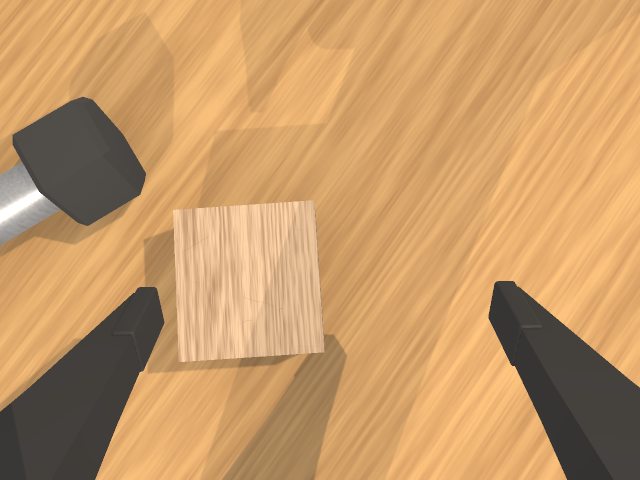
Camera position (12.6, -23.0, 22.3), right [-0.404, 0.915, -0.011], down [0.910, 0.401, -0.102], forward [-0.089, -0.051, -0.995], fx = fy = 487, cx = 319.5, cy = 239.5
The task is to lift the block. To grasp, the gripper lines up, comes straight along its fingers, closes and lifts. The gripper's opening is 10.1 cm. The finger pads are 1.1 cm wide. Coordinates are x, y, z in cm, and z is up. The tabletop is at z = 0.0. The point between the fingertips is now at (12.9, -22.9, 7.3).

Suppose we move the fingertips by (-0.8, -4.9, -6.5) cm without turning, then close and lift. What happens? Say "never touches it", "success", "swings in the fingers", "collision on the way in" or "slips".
success

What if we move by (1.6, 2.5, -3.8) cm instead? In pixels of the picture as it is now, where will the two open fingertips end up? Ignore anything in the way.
(237, 367) and (504, 363)

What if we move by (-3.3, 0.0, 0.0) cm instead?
(207, 207) and (530, 201)

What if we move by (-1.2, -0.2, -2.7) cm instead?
(196, 270) and (473, 265)

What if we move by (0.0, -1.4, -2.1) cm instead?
(145, 287) and (434, 282)

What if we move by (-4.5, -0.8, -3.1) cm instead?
(220, 185) and (487, 180)

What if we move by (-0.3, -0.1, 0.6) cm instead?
(155, 294) and (498, 288)

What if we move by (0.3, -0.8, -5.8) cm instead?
(187, 300) and (425, 296)

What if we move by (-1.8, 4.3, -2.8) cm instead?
(314, 305) and (593, 300)
